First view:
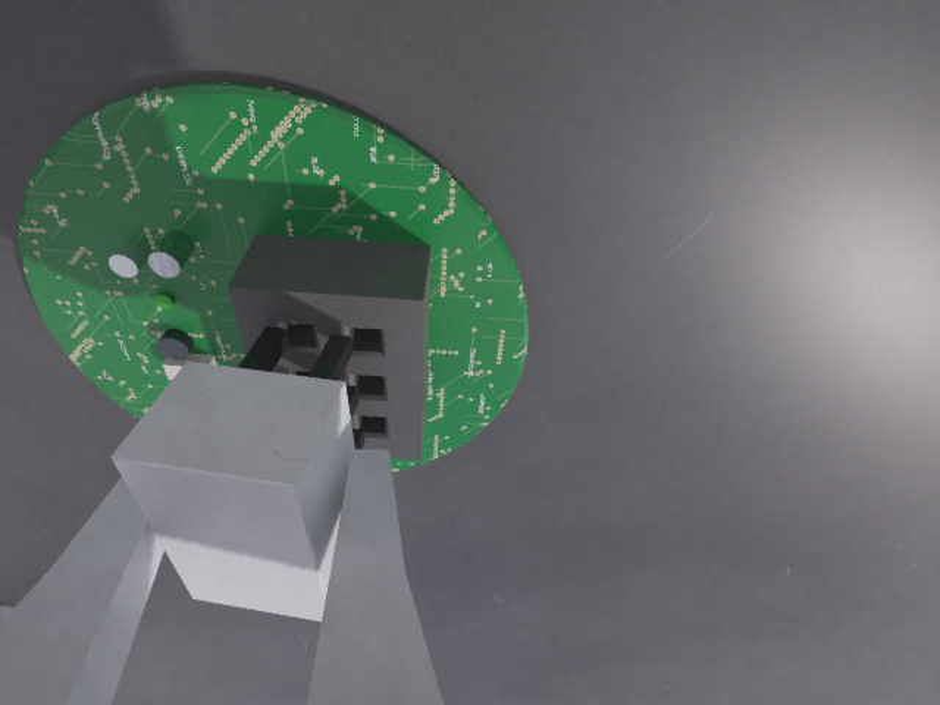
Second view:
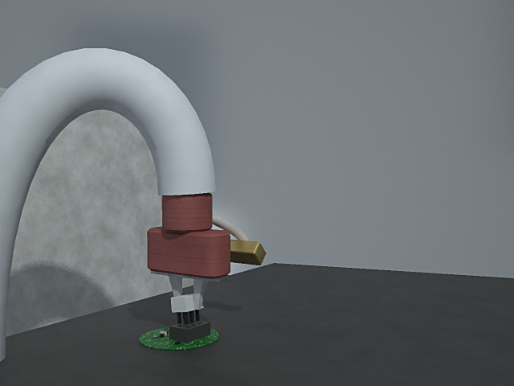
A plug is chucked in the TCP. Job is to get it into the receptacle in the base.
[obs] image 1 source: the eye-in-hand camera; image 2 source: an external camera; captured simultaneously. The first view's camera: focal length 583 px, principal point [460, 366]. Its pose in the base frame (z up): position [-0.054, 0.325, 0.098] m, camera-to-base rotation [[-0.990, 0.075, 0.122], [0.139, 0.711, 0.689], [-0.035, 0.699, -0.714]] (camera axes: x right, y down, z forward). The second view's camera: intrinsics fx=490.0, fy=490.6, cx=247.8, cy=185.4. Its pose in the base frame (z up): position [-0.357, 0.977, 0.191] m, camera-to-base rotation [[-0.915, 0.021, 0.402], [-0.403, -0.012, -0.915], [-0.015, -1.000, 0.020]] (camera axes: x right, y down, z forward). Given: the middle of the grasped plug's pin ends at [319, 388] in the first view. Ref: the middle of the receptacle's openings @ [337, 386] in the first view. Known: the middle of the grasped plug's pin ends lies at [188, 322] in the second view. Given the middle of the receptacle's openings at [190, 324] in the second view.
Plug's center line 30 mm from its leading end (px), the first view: [252, 520]
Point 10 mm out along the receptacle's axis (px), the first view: [327, 425]
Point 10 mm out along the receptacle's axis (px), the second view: [189, 316]
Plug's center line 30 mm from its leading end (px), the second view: [187, 299]
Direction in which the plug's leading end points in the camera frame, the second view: [0.09, 0.99, -0.14]
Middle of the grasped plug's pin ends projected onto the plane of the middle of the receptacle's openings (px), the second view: [188, 323]
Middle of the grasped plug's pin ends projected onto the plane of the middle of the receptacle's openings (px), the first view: [321, 380]

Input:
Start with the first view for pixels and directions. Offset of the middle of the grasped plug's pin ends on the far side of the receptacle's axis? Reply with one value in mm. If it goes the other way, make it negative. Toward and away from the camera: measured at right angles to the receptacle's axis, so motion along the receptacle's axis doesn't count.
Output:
-0.3

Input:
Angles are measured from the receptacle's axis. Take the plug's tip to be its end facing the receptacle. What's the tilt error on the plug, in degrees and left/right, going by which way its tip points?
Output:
8.1° right

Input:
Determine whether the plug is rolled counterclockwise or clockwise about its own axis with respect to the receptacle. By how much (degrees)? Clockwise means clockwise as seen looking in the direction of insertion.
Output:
Counterclockwise, 2.5°

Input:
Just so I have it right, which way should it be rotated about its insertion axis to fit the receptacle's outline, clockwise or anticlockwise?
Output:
Clockwise

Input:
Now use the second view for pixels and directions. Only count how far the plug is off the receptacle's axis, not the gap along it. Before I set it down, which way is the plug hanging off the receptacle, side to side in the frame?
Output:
Left

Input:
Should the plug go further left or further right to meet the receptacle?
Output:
right
